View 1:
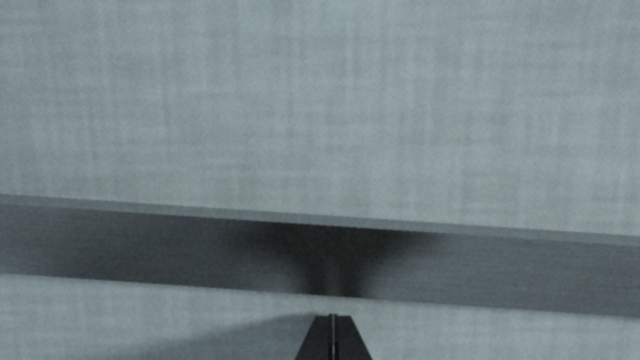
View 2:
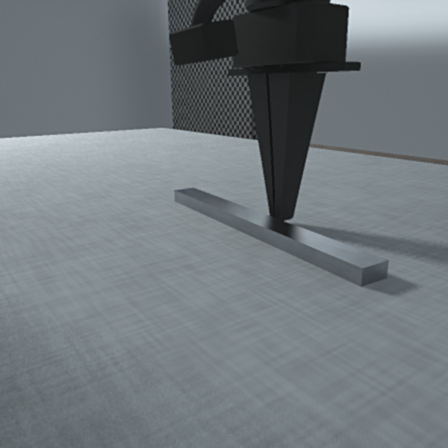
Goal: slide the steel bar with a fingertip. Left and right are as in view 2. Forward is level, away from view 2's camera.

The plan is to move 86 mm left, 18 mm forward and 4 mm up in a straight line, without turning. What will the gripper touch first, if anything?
The steel bar
